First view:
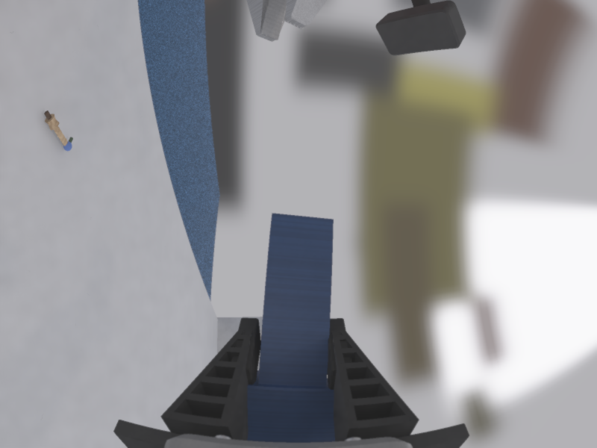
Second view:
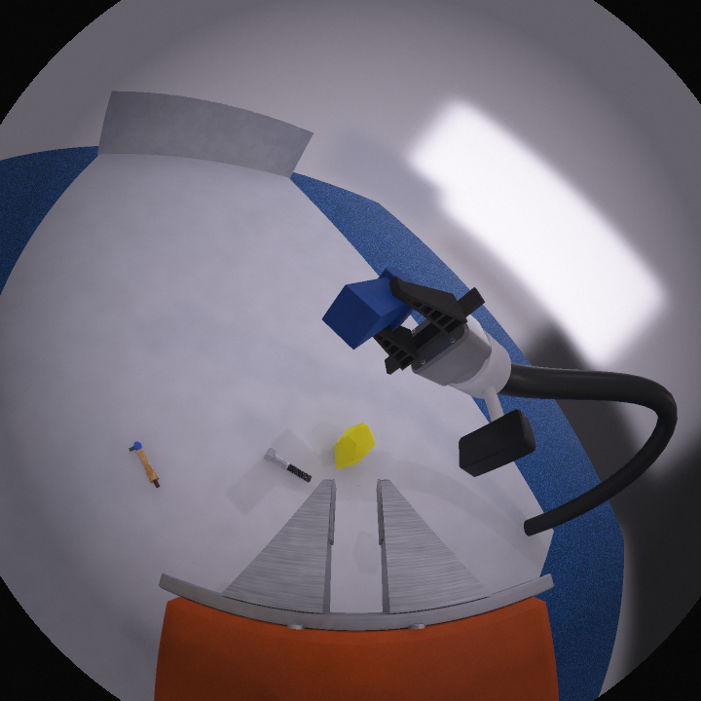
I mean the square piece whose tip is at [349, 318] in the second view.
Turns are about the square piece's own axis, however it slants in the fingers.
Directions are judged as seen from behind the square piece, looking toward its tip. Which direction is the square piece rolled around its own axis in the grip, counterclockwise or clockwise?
Clockwise

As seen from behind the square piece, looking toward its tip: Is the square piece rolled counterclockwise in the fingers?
No
